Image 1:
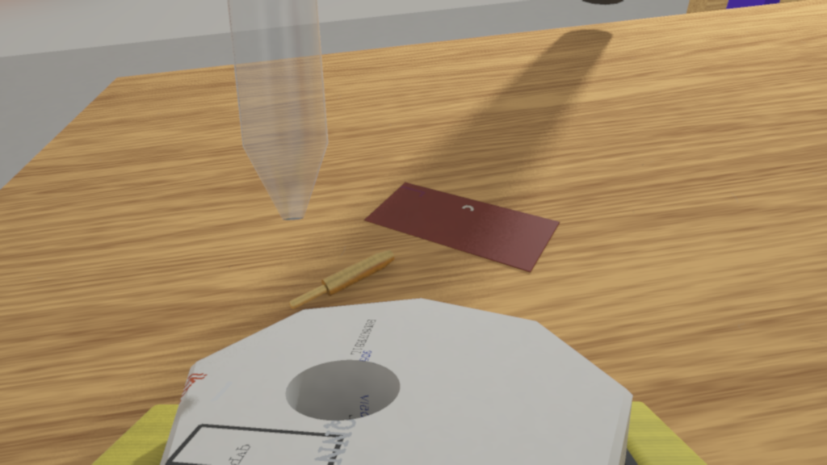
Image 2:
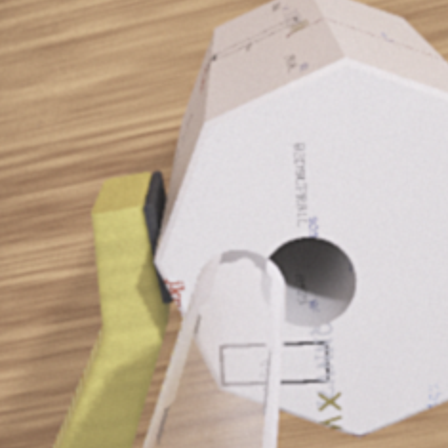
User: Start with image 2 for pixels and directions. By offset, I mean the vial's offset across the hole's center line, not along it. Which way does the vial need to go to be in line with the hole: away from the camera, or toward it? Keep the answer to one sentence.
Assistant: It needs to go away from the camera.
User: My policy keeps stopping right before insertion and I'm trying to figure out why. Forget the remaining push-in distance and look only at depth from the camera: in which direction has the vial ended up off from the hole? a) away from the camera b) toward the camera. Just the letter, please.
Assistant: b
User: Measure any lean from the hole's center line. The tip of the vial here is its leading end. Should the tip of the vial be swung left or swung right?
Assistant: It should be swung left.
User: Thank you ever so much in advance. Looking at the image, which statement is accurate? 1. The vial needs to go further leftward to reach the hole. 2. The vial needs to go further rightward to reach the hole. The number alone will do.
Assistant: 2
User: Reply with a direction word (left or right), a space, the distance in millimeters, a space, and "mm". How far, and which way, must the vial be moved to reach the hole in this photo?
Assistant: right 7.4 mm
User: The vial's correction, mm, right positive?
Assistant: 7.4 mm
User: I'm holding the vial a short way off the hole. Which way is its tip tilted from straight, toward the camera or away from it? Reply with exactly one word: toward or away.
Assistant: away
